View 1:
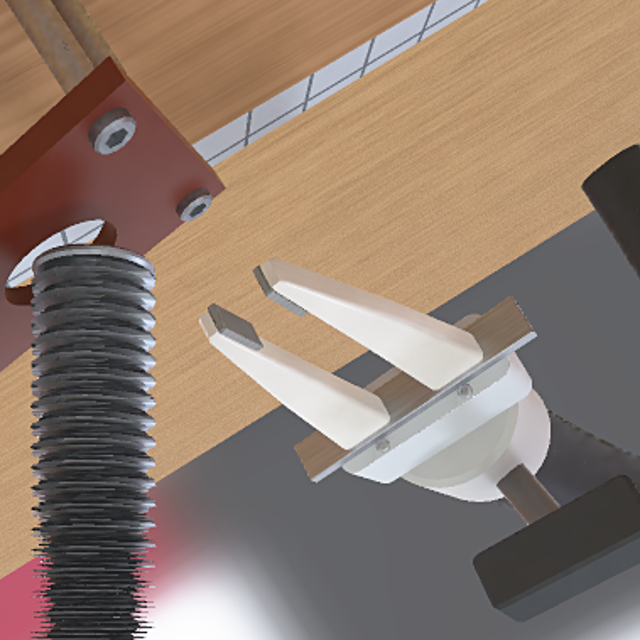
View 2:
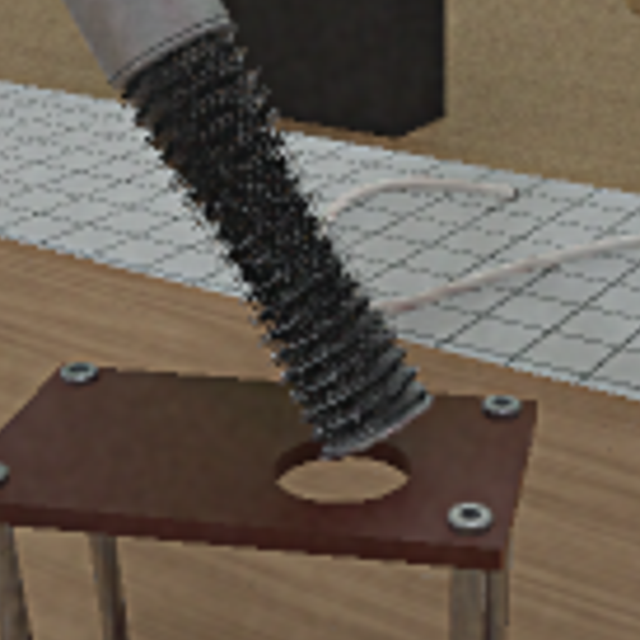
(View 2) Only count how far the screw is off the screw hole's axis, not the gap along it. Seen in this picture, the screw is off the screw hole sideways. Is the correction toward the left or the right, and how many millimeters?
Toward the left, 5.8 mm
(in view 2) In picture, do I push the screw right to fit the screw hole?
No
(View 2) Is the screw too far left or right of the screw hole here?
right
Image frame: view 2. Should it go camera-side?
Yes.
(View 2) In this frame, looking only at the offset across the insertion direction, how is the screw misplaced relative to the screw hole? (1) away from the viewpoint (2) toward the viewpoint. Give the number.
1
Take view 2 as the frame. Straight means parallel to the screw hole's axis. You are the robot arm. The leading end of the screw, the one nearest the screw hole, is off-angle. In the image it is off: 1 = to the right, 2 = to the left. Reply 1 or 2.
1
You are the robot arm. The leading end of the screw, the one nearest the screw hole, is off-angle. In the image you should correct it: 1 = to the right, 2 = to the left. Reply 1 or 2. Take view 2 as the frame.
2
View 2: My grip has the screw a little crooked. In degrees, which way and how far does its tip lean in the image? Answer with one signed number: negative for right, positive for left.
-28°
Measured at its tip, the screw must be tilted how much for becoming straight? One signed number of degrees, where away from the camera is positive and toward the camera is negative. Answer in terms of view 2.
+18°
